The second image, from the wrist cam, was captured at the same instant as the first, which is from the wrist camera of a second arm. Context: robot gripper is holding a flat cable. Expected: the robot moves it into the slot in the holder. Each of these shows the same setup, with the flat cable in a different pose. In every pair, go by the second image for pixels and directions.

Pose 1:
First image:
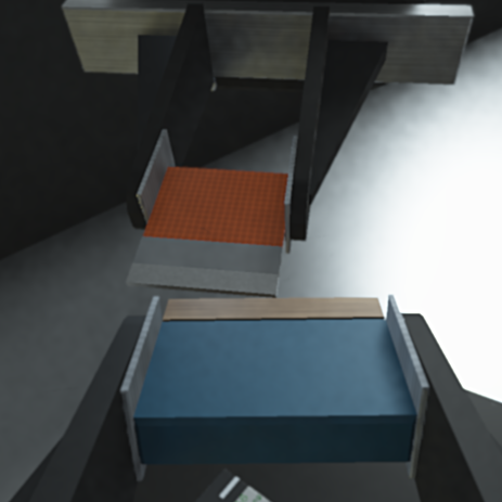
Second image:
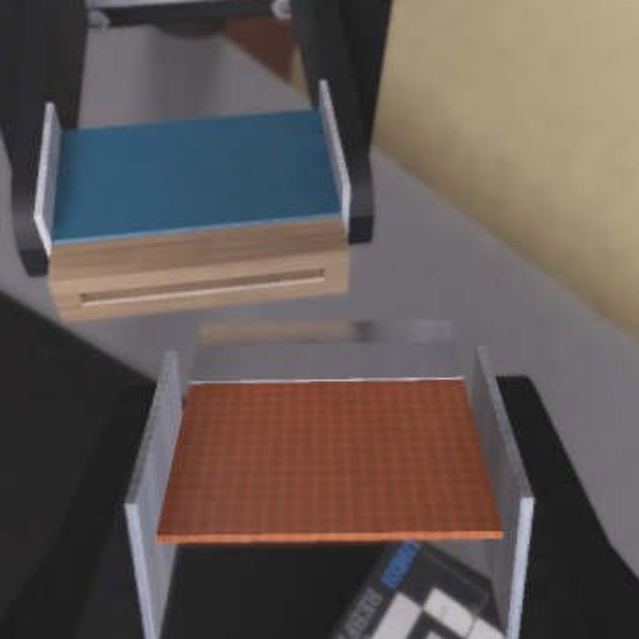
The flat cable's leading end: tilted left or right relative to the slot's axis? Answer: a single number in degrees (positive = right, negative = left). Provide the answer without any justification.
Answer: +7
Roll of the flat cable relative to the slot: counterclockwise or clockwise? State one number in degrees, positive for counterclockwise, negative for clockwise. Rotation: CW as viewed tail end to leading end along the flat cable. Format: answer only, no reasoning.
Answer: 0
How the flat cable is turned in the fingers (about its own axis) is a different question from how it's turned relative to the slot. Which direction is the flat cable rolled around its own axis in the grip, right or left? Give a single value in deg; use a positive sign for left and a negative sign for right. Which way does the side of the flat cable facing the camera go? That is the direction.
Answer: 0
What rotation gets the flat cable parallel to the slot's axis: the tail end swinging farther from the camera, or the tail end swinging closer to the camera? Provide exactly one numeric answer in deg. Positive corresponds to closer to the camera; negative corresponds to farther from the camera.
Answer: -24
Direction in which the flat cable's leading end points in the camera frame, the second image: [0.00, -0.42, 0.91]
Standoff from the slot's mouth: 7 mm

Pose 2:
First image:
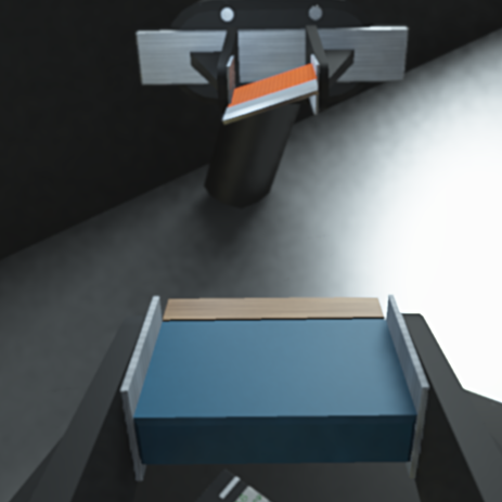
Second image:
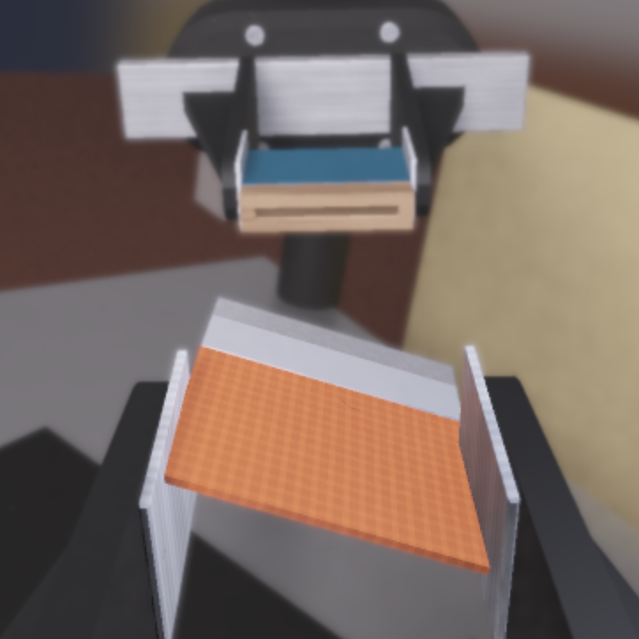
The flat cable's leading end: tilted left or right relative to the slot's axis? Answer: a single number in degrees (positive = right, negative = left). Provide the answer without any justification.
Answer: +3
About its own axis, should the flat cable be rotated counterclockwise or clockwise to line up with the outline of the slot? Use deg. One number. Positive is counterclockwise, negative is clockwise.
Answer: +18
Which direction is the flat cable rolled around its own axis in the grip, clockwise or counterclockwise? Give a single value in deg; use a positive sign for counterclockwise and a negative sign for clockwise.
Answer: -18
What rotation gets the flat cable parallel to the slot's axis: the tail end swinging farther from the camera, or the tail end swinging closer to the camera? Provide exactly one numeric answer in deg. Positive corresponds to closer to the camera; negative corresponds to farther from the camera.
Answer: -5
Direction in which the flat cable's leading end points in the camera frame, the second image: [0.05, -0.35, 0.94]
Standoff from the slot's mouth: 67 mm

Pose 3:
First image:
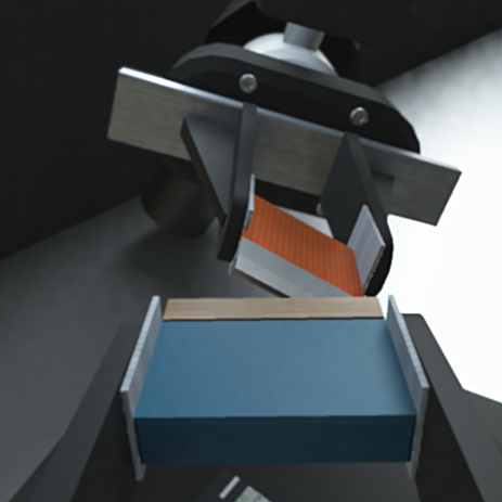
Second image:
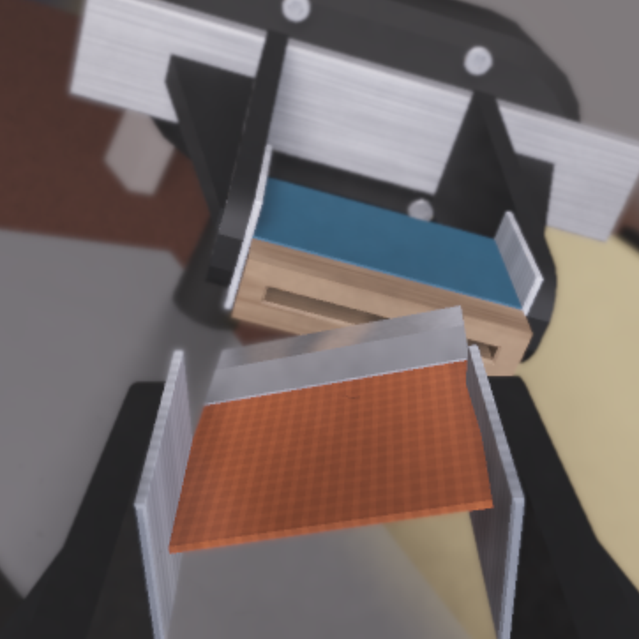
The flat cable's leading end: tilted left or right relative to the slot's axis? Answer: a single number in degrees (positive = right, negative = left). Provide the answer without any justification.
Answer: +4
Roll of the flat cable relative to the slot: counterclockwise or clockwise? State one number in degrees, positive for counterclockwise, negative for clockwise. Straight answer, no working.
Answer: +31
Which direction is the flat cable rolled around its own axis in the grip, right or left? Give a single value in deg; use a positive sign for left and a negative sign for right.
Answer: +13
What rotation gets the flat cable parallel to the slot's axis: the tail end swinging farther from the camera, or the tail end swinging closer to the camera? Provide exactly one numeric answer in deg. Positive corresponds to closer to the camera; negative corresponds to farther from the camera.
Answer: -3
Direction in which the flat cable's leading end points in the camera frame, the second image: [0.09, -0.37, 0.92]
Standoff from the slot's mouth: 3 mm

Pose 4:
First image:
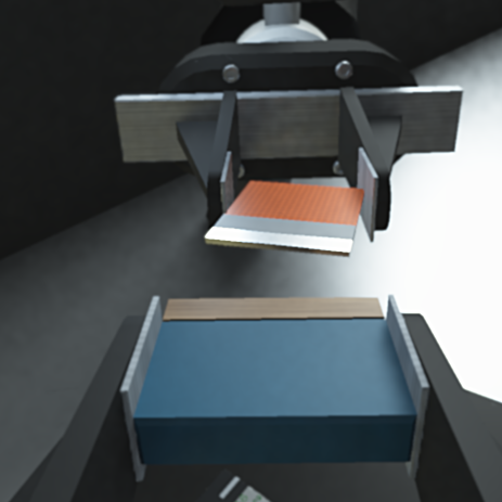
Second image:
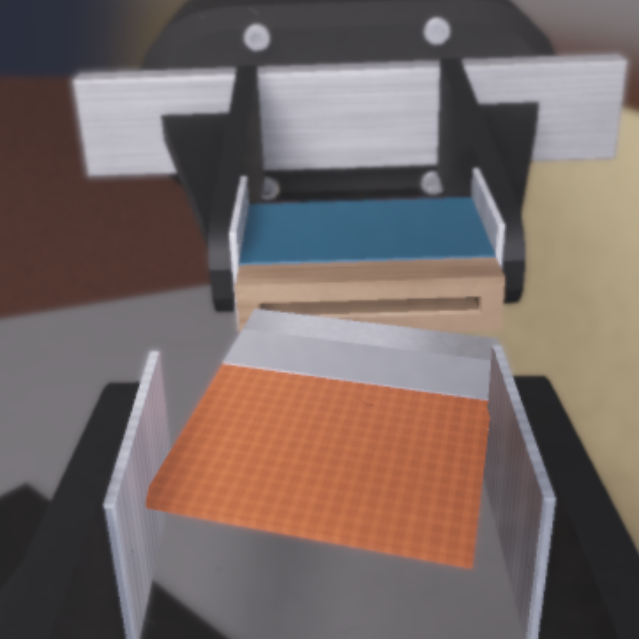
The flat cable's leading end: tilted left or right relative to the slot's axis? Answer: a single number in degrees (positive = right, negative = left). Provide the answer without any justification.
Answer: +14
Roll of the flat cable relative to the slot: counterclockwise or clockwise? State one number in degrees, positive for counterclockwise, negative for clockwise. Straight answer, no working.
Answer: -1
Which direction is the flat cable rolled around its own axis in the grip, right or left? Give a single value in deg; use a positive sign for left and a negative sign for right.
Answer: 0
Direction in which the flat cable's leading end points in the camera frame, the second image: [0.26, -0.42, 0.87]
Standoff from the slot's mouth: 13 mm

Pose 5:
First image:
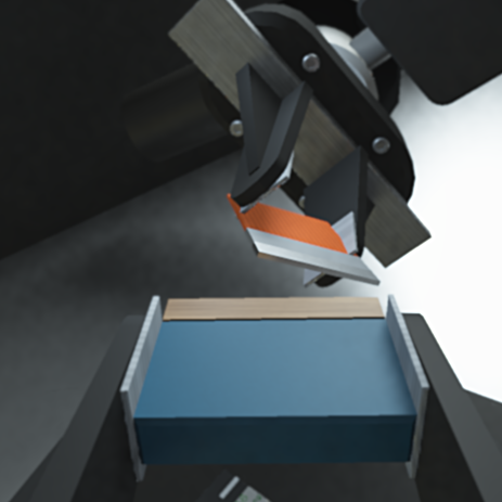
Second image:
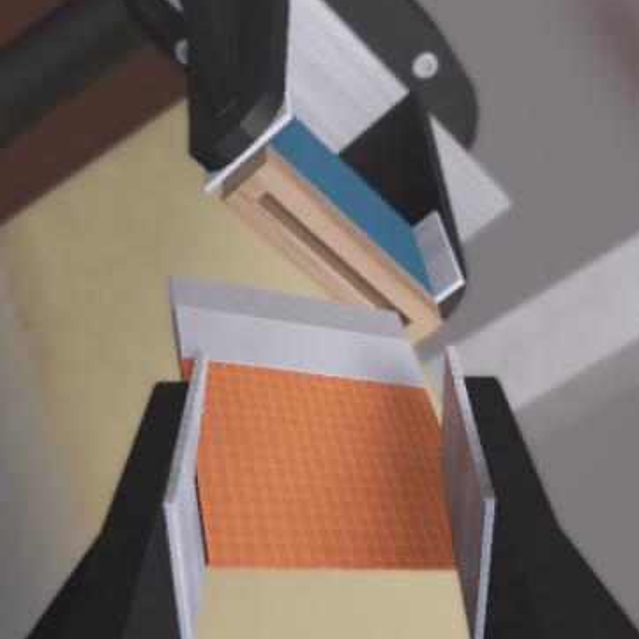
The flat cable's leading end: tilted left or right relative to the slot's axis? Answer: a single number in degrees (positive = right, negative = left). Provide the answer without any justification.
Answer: -8
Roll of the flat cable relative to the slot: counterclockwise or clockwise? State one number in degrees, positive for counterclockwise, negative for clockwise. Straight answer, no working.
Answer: +23
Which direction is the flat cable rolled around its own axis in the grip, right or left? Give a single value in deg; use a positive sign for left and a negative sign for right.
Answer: -27
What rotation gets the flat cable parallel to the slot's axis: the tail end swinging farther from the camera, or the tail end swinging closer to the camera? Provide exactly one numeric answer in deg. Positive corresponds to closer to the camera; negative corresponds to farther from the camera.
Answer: +13
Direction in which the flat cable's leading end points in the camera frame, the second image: [-0.22, -0.65, 0.73]
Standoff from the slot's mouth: 15 mm
